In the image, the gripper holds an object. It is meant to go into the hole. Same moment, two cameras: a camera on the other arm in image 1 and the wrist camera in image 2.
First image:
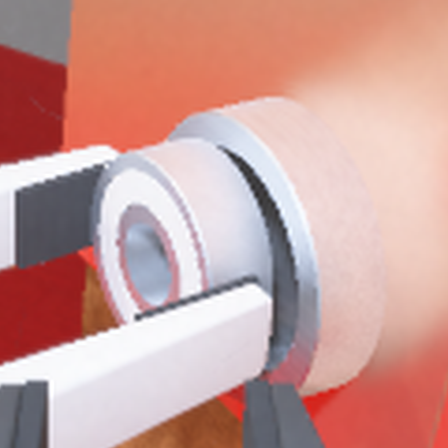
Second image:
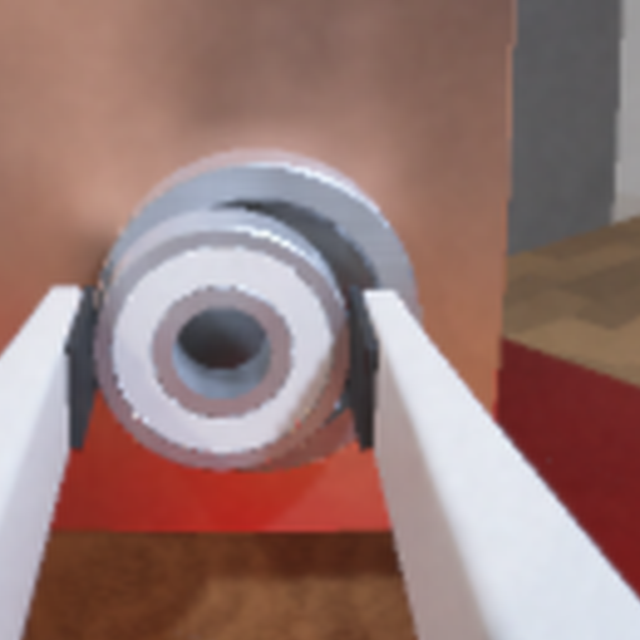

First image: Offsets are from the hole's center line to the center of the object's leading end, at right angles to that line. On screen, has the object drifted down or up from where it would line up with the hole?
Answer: Up
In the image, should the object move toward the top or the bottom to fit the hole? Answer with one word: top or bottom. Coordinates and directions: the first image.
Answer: bottom
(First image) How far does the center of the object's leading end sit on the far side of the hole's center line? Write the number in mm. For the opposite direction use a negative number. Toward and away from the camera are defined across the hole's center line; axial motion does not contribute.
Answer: 4
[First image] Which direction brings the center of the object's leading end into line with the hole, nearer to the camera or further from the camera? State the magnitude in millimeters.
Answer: Nearer, 4 mm
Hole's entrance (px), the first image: (227, 263)
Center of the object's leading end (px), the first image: (208, 247)
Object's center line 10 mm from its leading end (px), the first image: (154, 262)
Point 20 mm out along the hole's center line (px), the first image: (116, 293)
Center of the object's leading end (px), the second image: (221, 327)
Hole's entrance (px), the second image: (257, 325)
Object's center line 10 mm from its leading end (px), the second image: (222, 350)
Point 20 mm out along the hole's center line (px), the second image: (261, 376)
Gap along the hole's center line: 0 mm
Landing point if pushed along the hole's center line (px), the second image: (221, 326)
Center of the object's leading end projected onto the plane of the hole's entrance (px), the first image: (210, 246)
